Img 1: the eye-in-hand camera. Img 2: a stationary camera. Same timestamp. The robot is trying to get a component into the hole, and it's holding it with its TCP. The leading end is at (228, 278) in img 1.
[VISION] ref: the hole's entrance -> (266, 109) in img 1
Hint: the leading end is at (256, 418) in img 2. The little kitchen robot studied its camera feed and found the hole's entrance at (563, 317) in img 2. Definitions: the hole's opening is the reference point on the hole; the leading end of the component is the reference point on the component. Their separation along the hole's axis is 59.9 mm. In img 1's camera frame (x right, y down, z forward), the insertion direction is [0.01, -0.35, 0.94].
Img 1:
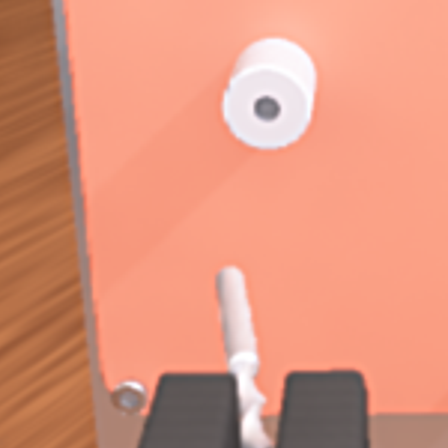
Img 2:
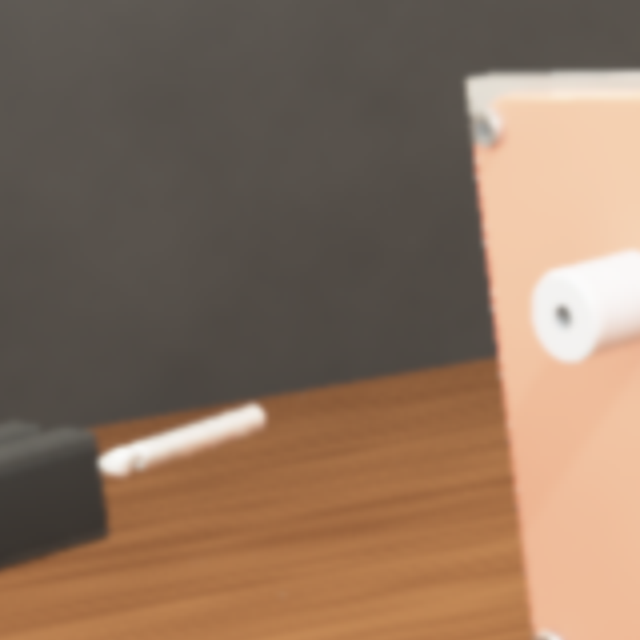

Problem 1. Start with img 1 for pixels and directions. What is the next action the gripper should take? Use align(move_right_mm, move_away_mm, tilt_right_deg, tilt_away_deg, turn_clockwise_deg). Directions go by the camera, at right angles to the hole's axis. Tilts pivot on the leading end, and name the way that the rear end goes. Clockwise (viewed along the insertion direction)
align(-0.5, -2.0, -9, 3, 0)
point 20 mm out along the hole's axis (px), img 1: (256, 151)
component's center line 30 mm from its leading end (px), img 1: (248, 398)
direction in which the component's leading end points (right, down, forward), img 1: [-0.16, -0.34, 0.93]
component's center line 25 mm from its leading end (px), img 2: (130, 460)
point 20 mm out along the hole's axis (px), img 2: (466, 344)
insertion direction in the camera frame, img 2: [0.68, -0.16, 0.72]
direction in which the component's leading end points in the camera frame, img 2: [0.54, -0.15, 0.82]
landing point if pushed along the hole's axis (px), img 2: (564, 330)
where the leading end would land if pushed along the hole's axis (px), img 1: (266, 121)
